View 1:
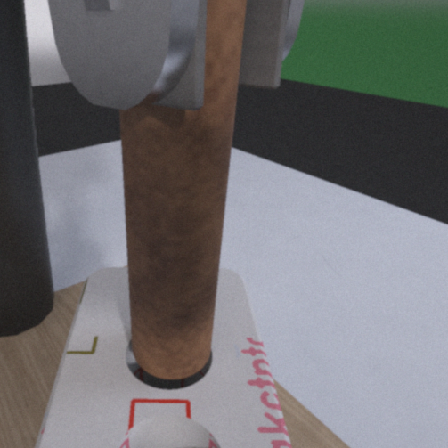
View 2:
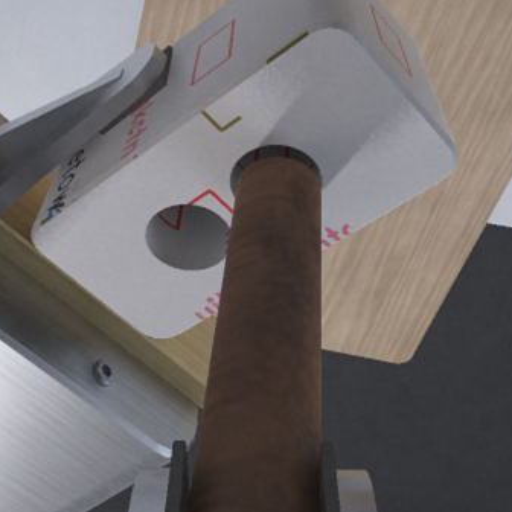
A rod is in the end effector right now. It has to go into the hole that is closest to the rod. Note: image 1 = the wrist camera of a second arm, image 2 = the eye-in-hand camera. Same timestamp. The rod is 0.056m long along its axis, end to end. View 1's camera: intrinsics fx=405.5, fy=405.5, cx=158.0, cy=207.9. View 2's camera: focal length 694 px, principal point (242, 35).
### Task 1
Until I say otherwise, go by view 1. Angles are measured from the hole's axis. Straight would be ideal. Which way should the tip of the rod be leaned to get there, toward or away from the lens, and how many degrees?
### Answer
Toward the lens, 4.9°
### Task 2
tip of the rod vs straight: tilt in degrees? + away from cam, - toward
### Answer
+4.9°
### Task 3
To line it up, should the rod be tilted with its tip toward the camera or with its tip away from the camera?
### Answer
Tilt it 4.9° with its tip toward the camera.
